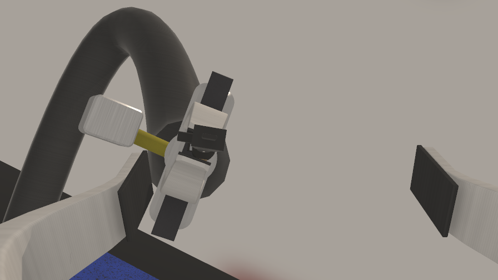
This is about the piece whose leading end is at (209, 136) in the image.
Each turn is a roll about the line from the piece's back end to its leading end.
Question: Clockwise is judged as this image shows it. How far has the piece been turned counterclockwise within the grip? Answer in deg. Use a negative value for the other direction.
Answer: 11
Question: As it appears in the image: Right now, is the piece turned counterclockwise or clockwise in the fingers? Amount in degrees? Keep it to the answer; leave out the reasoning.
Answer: 11° counterclockwise
